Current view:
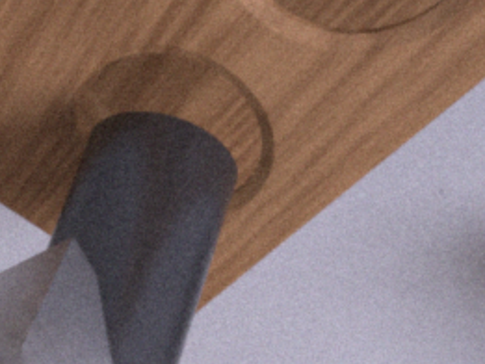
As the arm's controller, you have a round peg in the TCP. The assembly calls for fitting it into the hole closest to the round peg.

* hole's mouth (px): (163, 139)
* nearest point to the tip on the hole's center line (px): (154, 159)
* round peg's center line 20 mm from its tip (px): (119, 281)
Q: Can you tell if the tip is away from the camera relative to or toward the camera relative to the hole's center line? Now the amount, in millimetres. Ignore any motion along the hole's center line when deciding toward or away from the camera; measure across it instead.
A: 0 mm
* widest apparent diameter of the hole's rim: 192 px
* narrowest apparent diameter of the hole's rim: 148 px
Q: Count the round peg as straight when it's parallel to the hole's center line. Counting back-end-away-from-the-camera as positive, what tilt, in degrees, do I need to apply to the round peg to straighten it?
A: -13 degrees
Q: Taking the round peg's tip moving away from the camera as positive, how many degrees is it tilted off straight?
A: -13°
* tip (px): (161, 161)
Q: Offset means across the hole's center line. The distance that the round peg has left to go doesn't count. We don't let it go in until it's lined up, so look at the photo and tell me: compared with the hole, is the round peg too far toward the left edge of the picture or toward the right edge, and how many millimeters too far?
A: Toward the right edge, 1 mm
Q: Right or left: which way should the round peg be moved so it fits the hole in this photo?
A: left
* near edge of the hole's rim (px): (195, 66)
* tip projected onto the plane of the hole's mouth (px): (170, 141)
